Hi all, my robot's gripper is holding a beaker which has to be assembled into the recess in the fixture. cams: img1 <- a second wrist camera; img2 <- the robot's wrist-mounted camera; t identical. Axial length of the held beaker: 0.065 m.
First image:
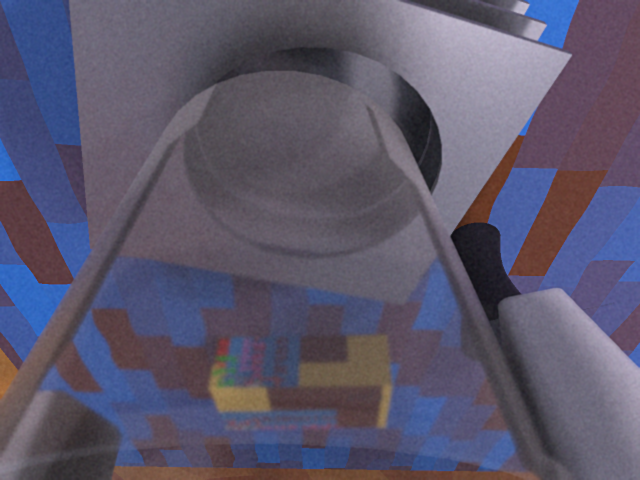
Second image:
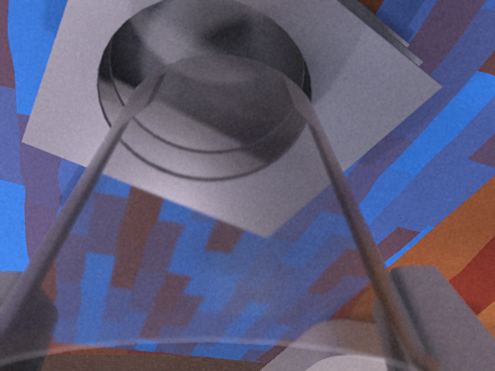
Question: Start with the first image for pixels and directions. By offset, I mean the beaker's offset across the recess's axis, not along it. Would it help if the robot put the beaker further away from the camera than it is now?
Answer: Yes

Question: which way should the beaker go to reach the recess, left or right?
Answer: right
